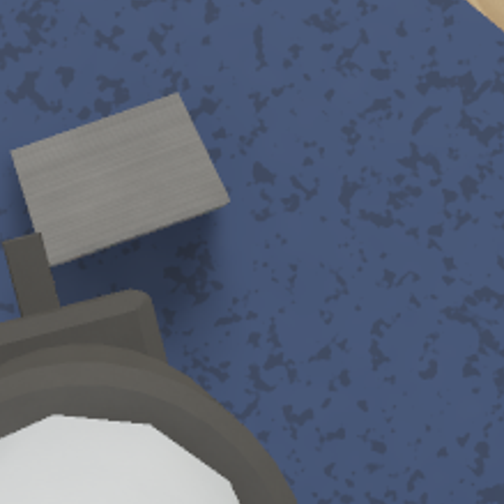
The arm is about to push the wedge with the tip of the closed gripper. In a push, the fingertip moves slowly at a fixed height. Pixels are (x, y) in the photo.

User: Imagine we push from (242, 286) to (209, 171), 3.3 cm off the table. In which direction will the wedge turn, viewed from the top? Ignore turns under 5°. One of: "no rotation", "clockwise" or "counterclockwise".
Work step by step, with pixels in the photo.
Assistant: In the photo, it goes mostly up.
The center of mass is at (121, 194).
The push's line passes right of the center of mass.
Pushing up, right of the center of mass, turns it counterclockwise.
Answer: counterclockwise
